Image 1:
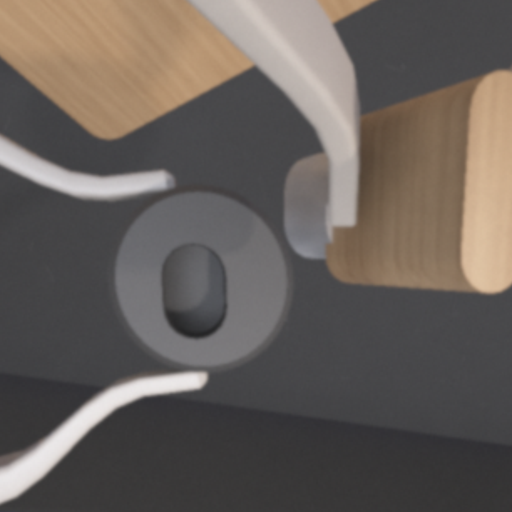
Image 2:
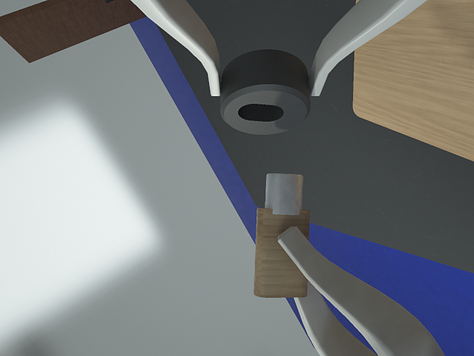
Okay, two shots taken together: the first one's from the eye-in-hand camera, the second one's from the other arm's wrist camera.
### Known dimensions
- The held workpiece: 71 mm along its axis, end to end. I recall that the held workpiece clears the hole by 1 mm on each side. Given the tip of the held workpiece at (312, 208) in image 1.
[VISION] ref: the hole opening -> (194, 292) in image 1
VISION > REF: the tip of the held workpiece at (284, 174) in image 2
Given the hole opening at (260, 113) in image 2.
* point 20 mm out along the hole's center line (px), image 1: (195, 295)
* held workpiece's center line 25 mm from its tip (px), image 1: (361, 202)
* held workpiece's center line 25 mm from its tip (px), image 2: (283, 216)
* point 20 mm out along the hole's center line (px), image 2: (261, 147)
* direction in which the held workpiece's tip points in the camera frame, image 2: [0.04, -1.00, 0.05]
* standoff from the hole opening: 23.9 mm
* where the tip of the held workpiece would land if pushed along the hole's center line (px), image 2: (283, 138)
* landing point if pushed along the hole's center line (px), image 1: (299, 214)
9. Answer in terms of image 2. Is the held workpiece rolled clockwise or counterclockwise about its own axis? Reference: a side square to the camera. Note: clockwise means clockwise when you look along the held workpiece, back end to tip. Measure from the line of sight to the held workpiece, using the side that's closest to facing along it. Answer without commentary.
clockwise
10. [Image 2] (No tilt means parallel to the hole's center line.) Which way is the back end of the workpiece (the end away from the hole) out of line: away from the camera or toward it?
Away from the camera
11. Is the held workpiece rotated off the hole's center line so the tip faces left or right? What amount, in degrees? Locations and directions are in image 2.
4° right
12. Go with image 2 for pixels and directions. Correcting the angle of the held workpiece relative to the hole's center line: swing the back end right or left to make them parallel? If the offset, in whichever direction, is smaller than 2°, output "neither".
right
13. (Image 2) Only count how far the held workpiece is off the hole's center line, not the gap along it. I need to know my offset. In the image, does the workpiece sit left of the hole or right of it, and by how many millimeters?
Right of it, 12.3 mm
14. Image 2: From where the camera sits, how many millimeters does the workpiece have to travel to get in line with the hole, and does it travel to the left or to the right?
12.3 mm, to the left
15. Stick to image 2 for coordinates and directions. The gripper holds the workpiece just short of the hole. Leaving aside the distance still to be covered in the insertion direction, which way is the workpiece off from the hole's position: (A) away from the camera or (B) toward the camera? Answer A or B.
A
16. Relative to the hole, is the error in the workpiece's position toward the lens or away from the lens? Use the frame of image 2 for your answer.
Away from the lens
